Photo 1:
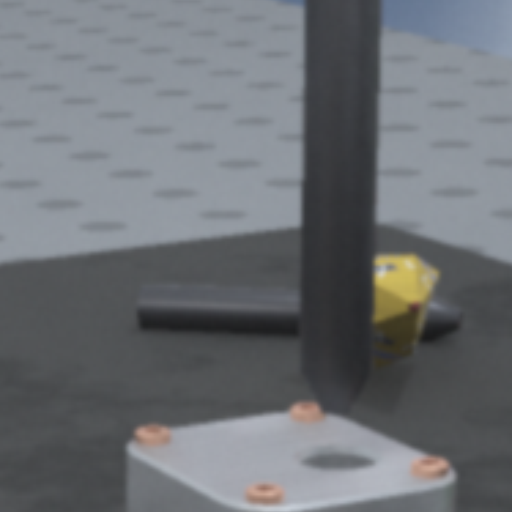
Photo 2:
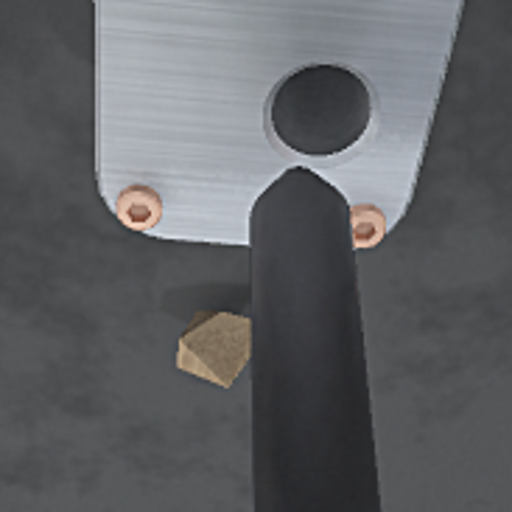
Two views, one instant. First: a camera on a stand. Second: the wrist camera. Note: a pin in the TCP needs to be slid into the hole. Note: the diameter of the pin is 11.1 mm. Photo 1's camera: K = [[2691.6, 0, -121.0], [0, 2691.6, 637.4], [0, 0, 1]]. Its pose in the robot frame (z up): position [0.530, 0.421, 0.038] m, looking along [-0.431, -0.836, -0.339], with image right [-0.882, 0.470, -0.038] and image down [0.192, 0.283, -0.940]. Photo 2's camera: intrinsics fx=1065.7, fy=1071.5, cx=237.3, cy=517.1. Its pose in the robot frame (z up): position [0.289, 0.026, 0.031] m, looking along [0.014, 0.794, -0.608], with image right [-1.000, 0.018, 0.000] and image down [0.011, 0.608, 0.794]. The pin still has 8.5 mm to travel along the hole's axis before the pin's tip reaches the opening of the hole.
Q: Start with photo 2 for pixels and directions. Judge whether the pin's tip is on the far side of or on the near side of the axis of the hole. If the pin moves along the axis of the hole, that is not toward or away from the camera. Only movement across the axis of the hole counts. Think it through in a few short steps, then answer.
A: Photo 2: tip at (298, 183), hole at (321, 117)
Photo 1: tip at (335, 411), hole at (338, 457)
Let g be the gap along the axis, d the offset away from photo 2's camera, and s the offset to the right in photo 2
s ≈ -3.2 mm
In photo 2 it looks 6.7 mm out along the axis: 0.53 g + 0.85 d + 0.02 s = 6.7
In photo 1 it looks 7.0 mm out along the axis: 0.96 g - 0.2 d + 0.19 s = 7.0
Solving: g = 8.5 mm, d = 2.7 mm
=> far side

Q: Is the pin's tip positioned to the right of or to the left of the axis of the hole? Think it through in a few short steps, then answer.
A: Tip at (298, 183), hole at (321, 117)
Gap along the axis ≈ 8.5 mm
Pushed straight in, it lands at (295, 140)
Its miss has a component of 27.7 px left
Scale that way ≈ 8.57 px/mm
Offset = 27.7 / 8.57 = 3.2 mm
=> left
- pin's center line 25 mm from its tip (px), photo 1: (338, 250)
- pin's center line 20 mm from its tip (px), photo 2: (304, 302)
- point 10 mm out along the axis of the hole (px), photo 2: (326, 168)
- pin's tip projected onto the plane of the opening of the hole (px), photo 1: (334, 464)
